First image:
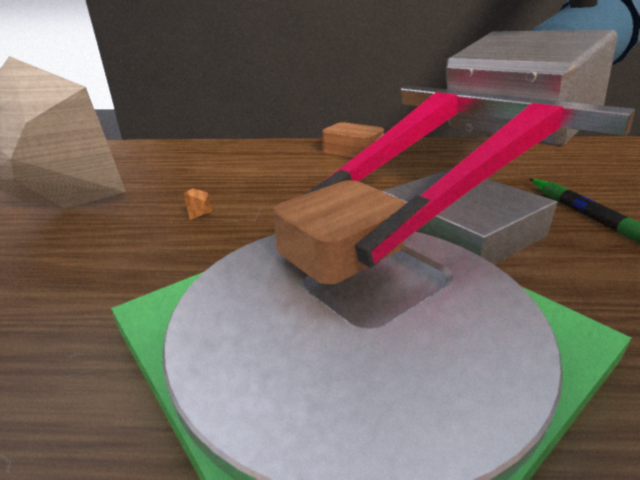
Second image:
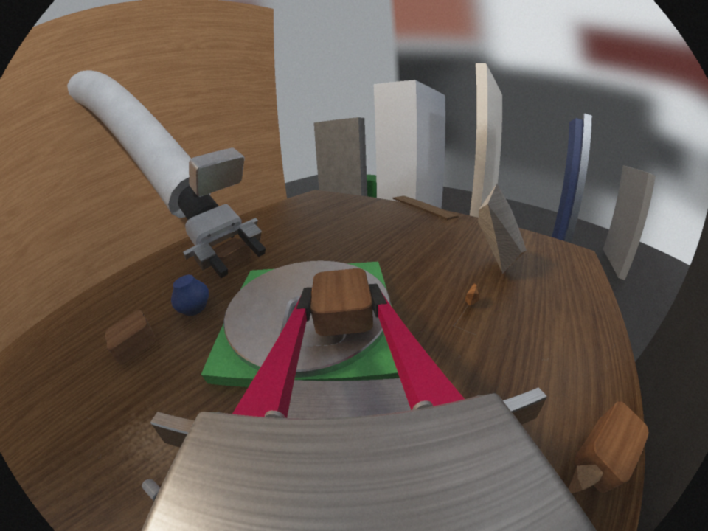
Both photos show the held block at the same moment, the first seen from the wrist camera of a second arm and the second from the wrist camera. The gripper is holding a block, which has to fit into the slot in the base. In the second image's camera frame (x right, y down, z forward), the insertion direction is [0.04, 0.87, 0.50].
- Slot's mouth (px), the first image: [375, 276]
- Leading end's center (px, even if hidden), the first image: [340, 247]
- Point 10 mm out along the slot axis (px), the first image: [377, 255]
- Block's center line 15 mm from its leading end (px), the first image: [341, 216]
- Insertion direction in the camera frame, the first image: [0.02, 0.87, 0.49]
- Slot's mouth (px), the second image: [313, 317]
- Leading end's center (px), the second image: [343, 311]
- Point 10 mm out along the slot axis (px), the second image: [311, 306]
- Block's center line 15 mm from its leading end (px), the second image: [340, 293]
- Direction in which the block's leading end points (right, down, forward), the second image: [0.07, 0.87, 0.49]
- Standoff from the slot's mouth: 4.2 mm
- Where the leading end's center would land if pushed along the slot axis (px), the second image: [343, 315]
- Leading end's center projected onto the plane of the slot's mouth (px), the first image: [340, 255]
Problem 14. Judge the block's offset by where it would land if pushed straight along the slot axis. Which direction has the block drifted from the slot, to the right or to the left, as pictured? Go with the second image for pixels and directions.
It has drifted to the right.
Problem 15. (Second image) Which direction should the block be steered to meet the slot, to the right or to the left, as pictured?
It should be steered to the left.
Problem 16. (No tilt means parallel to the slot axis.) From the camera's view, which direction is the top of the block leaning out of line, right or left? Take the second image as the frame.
Left
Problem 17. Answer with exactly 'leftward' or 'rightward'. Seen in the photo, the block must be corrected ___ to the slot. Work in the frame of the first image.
rightward
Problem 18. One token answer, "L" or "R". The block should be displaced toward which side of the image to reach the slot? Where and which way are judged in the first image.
R
